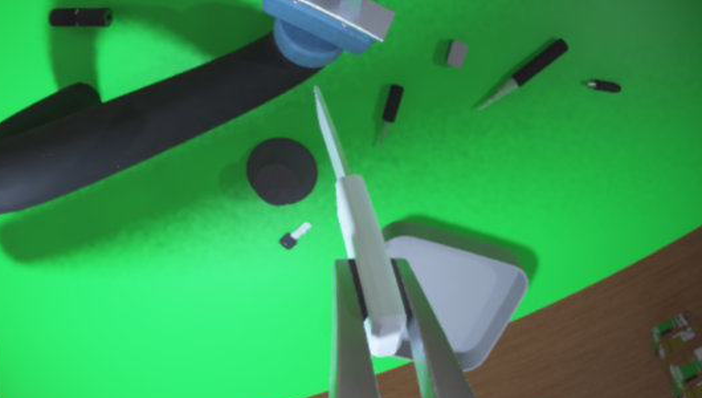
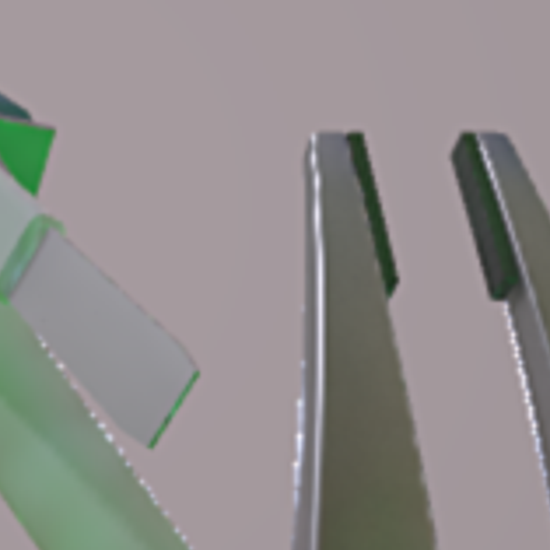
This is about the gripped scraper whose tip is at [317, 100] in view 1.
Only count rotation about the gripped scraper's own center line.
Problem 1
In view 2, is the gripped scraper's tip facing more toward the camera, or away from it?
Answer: Toward

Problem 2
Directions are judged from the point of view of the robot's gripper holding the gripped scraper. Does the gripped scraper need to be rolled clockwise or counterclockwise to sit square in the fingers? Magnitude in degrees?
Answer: 14.7° clockwise

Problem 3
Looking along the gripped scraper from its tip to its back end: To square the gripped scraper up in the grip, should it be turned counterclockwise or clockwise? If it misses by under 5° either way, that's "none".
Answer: Counterclockwise

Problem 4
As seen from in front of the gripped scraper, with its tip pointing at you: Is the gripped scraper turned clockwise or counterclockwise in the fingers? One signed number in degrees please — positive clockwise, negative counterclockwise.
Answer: 14.7
